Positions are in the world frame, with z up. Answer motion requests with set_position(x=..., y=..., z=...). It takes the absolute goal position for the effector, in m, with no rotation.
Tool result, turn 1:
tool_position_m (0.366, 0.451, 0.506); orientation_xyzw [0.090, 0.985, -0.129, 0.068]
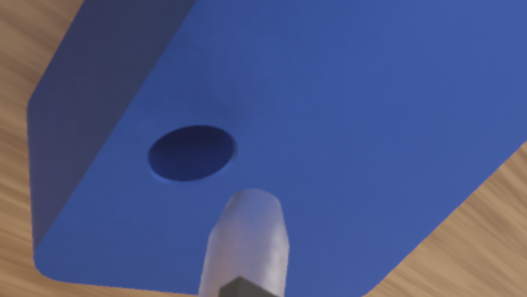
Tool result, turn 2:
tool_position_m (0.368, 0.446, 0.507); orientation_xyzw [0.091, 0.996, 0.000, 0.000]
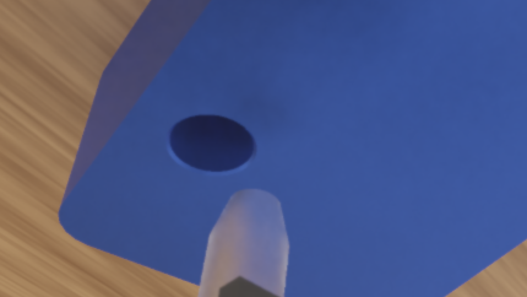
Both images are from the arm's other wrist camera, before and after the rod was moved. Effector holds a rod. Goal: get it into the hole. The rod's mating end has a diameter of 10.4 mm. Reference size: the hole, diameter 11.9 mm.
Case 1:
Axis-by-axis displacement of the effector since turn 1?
(0.002, -0.005, 0.001)

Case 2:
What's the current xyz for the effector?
(0.368, 0.446, 0.507)

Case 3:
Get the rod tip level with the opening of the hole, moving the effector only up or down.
set_position(x=0.368, y=0.446, z=0.498)
